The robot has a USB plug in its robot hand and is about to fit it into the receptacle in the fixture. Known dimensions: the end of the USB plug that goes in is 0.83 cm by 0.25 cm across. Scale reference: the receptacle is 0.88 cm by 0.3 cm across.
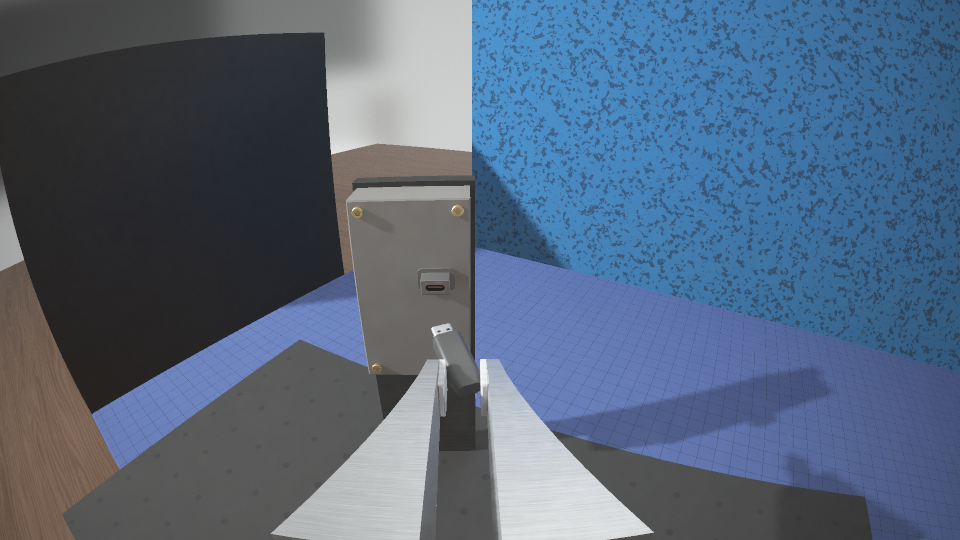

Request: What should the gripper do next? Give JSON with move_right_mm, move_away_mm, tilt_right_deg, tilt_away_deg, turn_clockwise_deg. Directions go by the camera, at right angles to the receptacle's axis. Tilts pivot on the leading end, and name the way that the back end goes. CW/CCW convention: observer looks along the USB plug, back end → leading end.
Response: {"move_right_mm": -4.3, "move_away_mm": -0.6, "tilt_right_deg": -22, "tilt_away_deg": -10, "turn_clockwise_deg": 0}
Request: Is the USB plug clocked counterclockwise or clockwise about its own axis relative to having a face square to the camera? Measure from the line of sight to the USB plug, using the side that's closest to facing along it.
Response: clockwise
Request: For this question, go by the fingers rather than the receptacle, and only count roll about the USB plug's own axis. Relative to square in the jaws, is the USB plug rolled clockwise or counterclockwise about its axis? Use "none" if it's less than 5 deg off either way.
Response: none
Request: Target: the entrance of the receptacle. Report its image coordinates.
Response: (435, 287)
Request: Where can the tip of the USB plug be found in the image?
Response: (440, 326)
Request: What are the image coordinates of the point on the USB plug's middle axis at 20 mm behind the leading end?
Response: (457, 363)
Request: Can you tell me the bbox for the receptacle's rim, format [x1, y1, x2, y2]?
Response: [425, 284, 444, 290]
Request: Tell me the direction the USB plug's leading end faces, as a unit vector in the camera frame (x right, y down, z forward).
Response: [-0.37, -0.58, 0.73]
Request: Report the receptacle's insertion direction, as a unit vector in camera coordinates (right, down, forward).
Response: [-0.03, -0.43, 0.90]
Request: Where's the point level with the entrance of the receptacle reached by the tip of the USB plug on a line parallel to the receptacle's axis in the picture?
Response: (444, 290)
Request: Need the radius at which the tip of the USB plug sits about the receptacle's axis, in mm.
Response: 4.3
